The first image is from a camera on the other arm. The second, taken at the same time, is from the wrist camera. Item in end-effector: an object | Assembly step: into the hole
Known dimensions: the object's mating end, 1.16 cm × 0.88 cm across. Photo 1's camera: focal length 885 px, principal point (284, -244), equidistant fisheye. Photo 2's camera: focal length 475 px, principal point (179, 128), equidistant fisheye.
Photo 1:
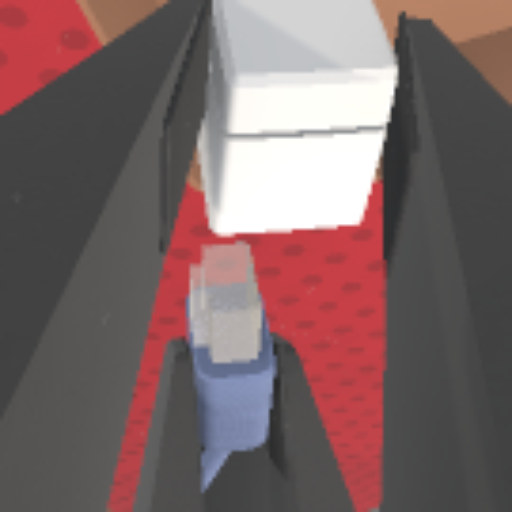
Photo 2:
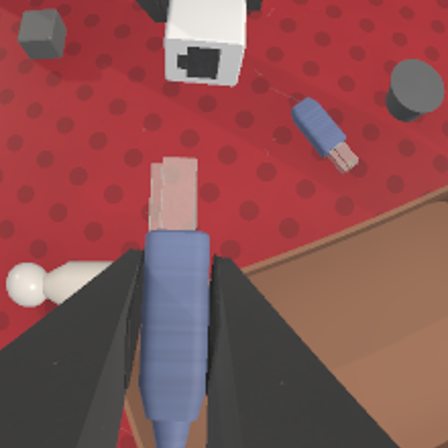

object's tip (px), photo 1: (231, 276)
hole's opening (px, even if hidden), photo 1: (274, 173)
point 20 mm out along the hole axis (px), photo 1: (258, 268)
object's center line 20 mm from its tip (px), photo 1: (229, 345)
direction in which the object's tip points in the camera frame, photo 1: [0.06, -0.92, -0.39]
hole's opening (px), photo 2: (202, 63)
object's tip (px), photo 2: (179, 167)
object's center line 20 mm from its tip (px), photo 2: (176, 265)
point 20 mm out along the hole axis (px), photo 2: (196, 145)
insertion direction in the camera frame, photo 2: [0.09, -0.90, 0.44]
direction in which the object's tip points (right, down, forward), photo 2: [0.03, -0.90, 0.44]
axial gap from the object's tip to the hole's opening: 24.5 mm
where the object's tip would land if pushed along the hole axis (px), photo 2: (189, 67)
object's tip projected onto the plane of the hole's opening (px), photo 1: (247, 162)
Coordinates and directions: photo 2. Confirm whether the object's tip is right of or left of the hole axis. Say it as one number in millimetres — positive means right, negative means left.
-3.0
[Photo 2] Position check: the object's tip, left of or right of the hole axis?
left
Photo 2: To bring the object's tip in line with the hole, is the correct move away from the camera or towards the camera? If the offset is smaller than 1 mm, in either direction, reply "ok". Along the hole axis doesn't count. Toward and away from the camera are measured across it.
towards
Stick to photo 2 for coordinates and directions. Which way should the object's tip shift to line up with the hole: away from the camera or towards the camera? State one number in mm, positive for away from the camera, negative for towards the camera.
-1.8
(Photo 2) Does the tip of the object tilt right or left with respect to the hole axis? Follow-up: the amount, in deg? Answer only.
3° left
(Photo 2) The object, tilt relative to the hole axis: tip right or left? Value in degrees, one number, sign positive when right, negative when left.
-3
